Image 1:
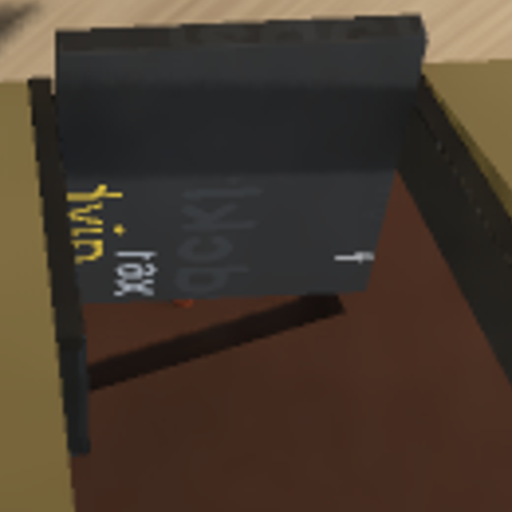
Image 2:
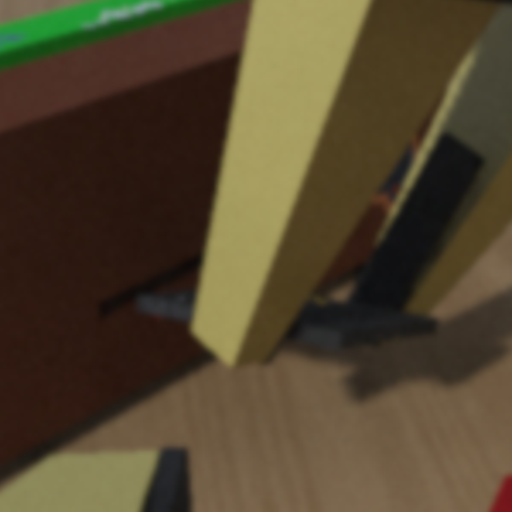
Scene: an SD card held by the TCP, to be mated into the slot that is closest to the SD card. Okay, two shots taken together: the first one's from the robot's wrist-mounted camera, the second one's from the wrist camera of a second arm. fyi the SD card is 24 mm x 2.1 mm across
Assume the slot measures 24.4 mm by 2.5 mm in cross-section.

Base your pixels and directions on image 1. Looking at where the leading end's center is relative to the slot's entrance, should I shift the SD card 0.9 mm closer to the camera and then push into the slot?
No. Roll the SD card 15 degrees counterclockwise, as seen from its rear end. Then make that move, and slide it straight in.
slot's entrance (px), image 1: (201, 341)
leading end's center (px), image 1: (209, 287)
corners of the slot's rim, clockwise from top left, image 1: (52, 370), (332, 284), (346, 312), (63, 400)
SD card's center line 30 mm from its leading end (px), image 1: (238, 51)
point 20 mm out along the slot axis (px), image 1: (218, 204)
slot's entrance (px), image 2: (157, 283)
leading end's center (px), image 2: (193, 297)
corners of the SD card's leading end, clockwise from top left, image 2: (137, 295), (245, 284), (244, 298), (136, 310)
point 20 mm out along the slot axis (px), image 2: (274, 304)
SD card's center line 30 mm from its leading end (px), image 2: (378, 330)
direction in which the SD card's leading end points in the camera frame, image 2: [-0.85, -0.07, 0.52]
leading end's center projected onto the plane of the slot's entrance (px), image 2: (155, 290)
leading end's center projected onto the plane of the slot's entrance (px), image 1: (203, 330)
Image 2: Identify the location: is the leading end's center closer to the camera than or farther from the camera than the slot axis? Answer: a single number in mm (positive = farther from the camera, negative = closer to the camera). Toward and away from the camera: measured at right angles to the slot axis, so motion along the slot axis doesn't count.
-0.2
